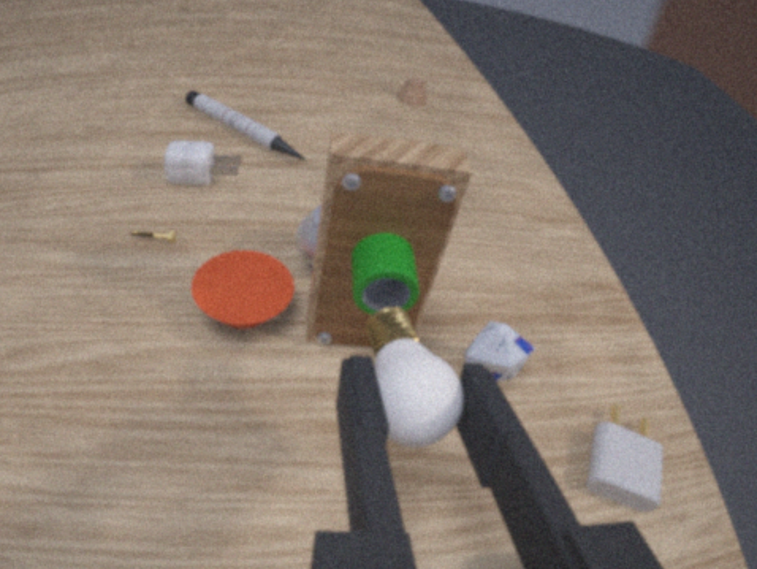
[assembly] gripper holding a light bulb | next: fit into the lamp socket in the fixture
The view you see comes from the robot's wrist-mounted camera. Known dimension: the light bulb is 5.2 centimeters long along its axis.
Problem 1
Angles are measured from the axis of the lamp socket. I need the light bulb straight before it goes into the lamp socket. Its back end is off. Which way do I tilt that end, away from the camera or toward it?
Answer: Away from the camera.
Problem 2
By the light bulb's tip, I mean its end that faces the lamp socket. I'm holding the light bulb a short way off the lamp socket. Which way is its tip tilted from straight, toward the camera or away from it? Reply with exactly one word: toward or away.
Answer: away
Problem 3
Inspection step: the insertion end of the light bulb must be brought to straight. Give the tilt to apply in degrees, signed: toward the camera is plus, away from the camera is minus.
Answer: 2°
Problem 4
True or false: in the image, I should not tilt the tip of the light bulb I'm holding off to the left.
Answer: True
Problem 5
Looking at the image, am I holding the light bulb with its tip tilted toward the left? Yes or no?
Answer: Yes
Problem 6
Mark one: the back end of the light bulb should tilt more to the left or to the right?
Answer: left
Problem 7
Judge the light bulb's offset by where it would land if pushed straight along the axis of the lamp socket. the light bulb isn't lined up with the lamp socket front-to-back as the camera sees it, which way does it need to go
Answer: forward, toward the camera
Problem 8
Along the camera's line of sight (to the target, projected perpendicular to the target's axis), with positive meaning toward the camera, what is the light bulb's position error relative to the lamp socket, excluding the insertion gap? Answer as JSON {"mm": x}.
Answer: {"mm": -3.3}
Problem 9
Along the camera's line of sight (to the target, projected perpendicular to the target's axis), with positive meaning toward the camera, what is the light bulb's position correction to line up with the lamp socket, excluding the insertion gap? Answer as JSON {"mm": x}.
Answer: {"mm": 3.3}
